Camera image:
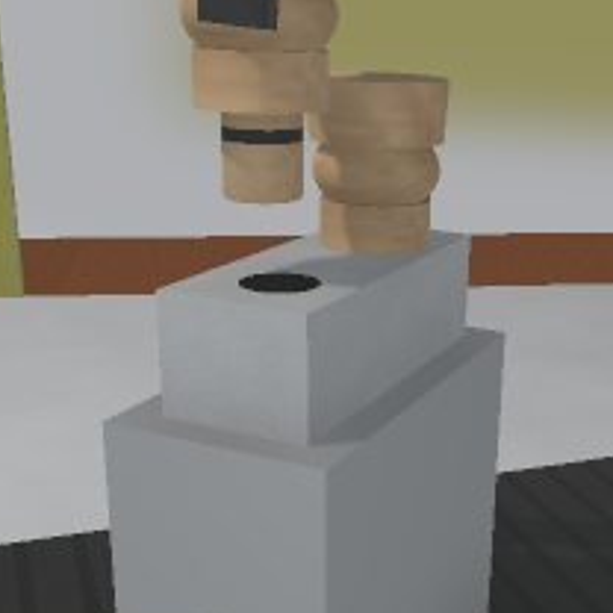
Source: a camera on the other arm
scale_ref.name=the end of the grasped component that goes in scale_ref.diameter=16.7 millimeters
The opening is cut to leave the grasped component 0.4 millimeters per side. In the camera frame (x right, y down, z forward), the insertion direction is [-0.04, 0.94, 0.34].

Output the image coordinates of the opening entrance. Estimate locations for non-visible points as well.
(279, 282)
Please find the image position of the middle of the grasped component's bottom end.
(263, 197)
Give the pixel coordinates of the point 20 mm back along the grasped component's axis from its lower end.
(261, 99)
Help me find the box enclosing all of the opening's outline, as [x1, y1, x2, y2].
[238, 272, 320, 293]
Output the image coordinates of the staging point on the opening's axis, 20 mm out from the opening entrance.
(278, 188)
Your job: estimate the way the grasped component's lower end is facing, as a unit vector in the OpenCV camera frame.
[-0.04, 0.94, 0.34]
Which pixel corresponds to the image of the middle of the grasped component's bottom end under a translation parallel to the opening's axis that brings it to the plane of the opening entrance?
(264, 276)
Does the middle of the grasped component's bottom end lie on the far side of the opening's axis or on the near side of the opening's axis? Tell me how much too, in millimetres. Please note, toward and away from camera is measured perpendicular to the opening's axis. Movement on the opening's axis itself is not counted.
Hard to tell from this view: somewhere between 1.0 mm to the far side and 11.0 mm to the far side. A closer look or another angle would help.
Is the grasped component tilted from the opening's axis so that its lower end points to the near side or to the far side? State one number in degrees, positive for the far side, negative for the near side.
0
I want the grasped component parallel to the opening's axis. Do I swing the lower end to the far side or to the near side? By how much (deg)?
0 degrees
